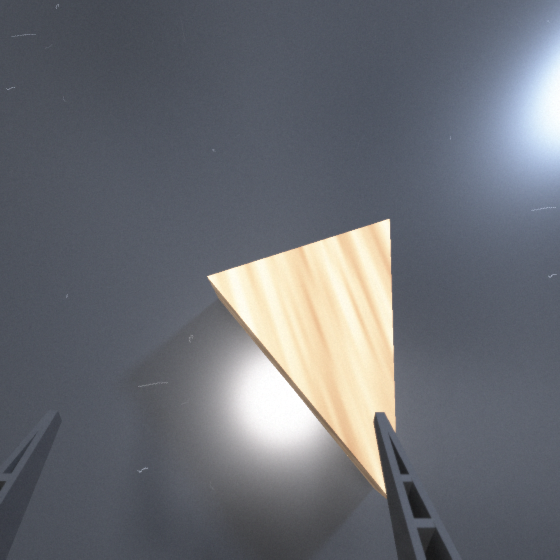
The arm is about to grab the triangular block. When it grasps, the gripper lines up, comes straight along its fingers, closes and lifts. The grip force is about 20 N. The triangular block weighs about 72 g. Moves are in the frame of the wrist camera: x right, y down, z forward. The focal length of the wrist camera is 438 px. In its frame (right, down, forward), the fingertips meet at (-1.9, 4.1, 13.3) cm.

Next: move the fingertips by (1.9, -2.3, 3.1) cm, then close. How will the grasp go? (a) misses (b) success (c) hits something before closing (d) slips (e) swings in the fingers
b

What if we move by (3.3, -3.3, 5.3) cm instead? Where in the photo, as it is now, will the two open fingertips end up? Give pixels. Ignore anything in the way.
(201, 298) and (425, 300)

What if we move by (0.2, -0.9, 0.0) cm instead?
(65, 385) and (379, 387)

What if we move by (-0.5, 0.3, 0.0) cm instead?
(43, 426) and (357, 427)

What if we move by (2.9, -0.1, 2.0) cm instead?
(173, 393) and (444, 395)

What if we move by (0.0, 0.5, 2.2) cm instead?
(90, 411) and (361, 412)

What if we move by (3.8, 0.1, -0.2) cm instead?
(183, 420) and (502, 421)

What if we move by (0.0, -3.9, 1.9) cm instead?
(87, 285) and (362, 287)
